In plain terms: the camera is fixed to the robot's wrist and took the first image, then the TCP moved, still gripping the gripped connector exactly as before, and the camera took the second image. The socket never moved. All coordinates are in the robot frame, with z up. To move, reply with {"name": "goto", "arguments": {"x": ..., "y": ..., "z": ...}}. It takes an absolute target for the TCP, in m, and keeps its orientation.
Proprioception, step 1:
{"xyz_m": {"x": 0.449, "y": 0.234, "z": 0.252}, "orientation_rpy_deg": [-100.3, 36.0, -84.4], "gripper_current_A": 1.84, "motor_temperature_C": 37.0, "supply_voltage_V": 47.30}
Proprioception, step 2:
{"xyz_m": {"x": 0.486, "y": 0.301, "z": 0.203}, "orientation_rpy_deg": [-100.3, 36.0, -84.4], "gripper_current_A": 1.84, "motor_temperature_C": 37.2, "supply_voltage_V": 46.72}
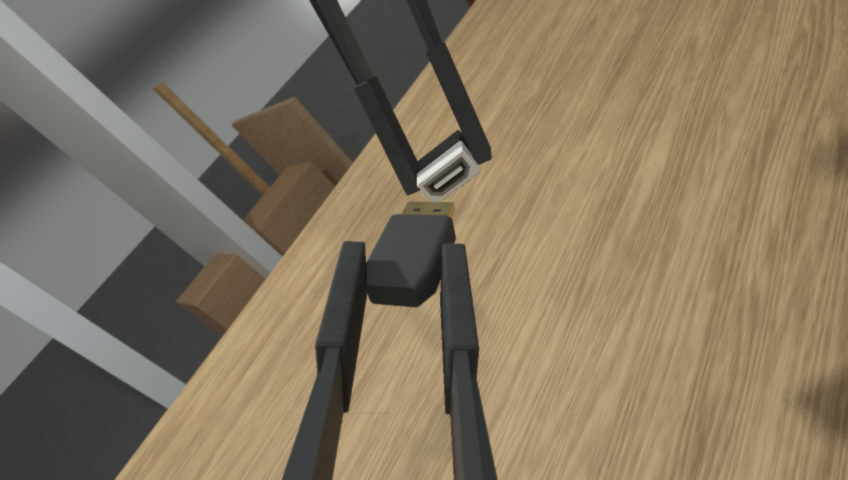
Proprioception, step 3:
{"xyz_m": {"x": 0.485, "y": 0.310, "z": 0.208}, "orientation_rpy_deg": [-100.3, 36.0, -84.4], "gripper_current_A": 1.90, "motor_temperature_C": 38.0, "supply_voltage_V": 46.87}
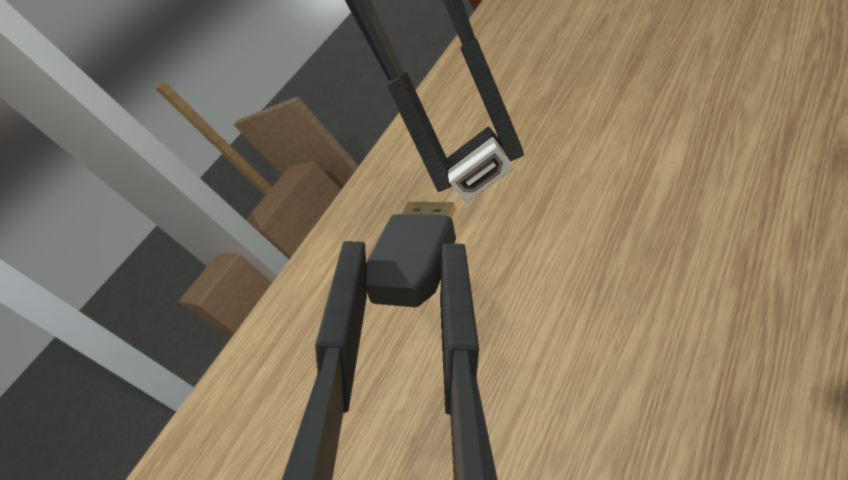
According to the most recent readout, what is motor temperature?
38.0 C
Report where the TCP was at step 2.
{"x": 0.486, "y": 0.301, "z": 0.203}
